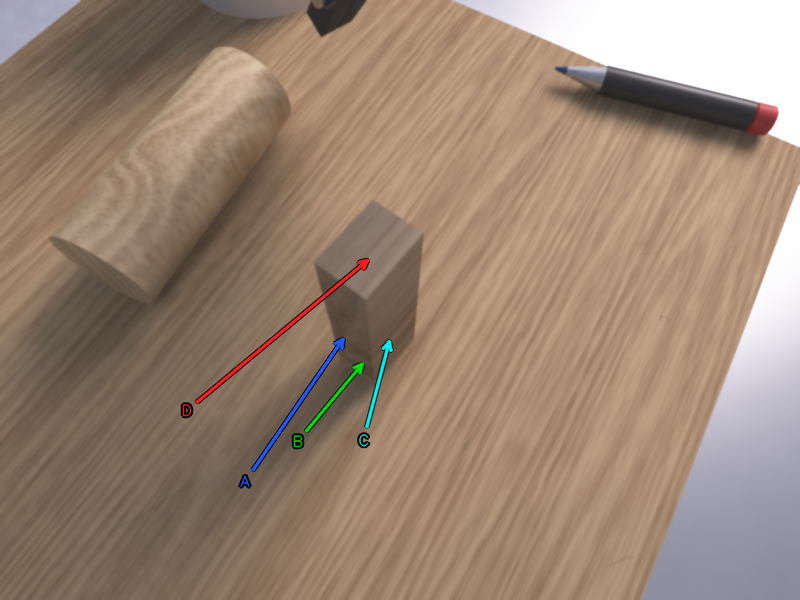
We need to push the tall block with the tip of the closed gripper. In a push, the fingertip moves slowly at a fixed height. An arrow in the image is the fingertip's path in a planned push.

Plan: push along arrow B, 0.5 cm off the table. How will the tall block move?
It slides along with almost no turn.
